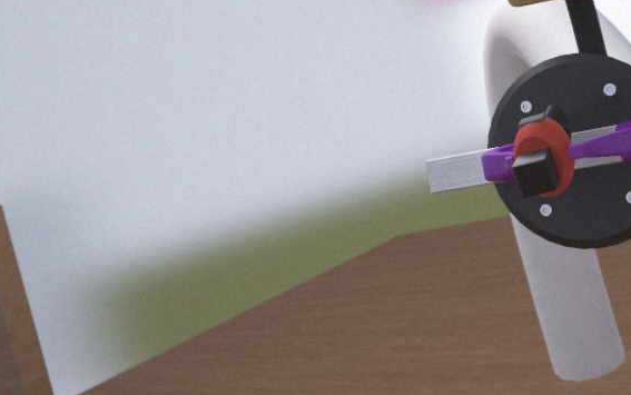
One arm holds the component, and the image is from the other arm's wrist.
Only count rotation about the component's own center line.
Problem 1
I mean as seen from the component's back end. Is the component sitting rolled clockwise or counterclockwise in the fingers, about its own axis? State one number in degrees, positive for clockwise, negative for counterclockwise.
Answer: +4.4

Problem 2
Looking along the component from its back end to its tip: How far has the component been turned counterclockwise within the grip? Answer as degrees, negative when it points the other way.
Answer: -4.4
